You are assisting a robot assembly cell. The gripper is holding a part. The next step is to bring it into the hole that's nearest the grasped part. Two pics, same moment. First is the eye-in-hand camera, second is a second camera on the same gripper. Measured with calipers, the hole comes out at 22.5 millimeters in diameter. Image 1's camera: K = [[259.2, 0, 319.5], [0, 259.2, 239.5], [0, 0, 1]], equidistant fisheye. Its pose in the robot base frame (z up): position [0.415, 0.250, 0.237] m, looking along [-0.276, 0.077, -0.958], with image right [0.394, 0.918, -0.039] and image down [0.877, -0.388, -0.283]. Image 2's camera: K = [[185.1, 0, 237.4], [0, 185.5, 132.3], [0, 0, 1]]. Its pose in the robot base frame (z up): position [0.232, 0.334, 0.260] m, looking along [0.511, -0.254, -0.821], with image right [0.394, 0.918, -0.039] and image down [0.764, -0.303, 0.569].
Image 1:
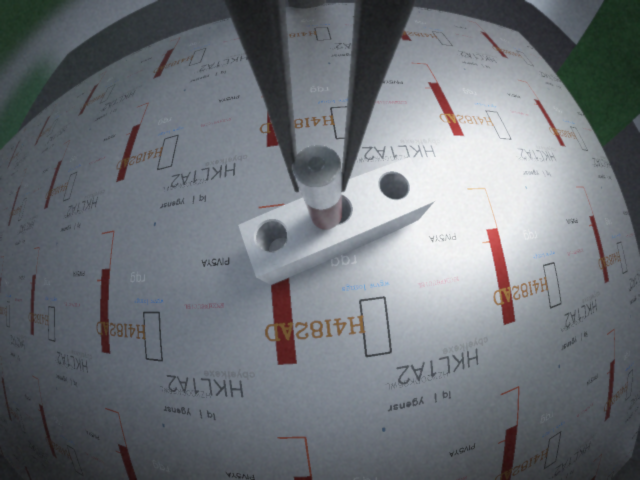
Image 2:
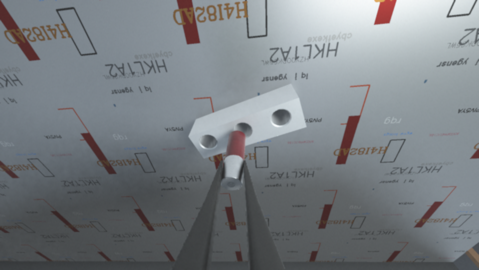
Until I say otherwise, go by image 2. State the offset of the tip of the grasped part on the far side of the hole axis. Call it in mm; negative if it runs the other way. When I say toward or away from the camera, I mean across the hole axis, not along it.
+6.5
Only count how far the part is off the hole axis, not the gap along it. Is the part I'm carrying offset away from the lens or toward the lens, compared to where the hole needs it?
It's offset away from the lens.
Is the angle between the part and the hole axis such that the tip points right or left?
Right
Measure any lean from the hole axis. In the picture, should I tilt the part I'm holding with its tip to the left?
Yes
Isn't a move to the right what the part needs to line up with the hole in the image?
Yes
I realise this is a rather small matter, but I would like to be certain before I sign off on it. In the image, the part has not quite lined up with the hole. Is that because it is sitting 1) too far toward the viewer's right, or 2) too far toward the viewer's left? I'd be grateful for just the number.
2
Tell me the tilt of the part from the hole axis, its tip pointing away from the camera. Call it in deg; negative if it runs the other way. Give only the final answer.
-4
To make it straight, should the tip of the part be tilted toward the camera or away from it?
The tip should be tilted 4° away from the camera.
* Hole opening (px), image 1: [335, 208]
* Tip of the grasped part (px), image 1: [326, 214]
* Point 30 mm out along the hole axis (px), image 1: [336, 189]
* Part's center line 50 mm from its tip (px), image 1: [320, 184]
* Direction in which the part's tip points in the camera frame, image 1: [0.08, 0.22, 0.97]
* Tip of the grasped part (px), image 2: [237, 136]
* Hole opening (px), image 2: [242, 130]
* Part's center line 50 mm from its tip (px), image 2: [233, 168]
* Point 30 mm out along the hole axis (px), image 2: [242, 146]
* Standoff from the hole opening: 4.5 mm
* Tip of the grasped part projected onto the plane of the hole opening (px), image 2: [237, 134]
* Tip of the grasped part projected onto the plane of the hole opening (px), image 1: [326, 217]
